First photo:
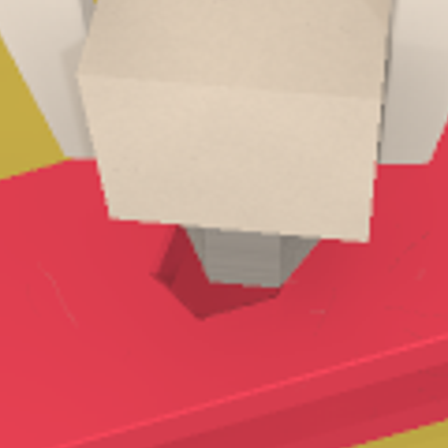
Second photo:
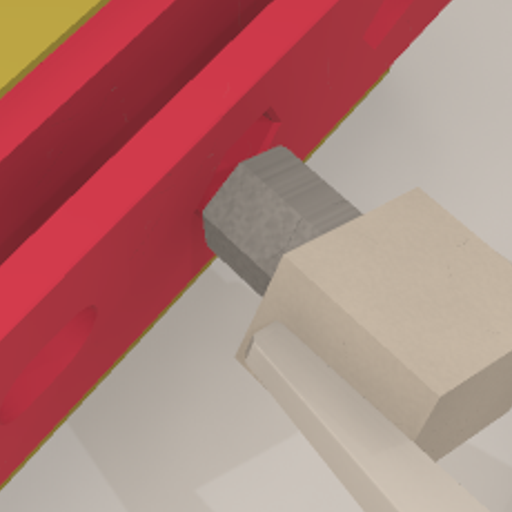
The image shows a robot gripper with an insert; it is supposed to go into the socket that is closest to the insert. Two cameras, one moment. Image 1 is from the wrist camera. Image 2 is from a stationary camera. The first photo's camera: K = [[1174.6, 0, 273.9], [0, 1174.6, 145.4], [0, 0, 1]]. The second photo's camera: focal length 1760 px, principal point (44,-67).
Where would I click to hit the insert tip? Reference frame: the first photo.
(252,235)

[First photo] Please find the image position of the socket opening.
(225,250)

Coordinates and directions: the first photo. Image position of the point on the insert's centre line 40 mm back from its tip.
(242,41)

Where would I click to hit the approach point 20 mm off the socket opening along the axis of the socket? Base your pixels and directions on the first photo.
(189,166)

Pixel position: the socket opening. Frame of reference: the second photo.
(238,166)

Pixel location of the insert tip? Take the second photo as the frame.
(242,193)

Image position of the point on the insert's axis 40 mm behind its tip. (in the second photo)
(451,381)

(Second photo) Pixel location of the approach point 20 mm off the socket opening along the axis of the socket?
(350,244)

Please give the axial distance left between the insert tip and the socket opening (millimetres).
3.5 mm

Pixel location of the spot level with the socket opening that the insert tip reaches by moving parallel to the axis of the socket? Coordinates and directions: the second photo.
(222,179)

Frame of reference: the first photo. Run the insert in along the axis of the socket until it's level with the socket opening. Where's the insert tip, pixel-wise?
(257,249)

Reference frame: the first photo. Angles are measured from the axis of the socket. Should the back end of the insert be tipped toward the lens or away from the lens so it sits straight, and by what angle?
Away from the lens, 5°

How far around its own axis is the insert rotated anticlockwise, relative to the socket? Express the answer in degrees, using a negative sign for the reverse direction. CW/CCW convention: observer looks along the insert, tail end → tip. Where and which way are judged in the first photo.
-19

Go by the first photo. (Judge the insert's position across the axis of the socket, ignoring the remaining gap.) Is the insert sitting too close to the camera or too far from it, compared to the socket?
Too close

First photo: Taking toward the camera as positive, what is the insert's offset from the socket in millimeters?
1.9 mm

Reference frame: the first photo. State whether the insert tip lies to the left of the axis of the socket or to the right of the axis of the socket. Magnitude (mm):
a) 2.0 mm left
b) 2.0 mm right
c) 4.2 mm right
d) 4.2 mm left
c

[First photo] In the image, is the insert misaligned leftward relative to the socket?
No

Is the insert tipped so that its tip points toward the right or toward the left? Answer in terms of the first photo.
Its tip points toward the left.

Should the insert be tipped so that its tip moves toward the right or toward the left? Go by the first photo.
Its tip should move toward the right.

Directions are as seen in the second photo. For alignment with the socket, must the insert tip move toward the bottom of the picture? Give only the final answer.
no

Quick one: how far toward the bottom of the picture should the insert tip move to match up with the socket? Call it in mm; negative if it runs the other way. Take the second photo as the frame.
-2.9
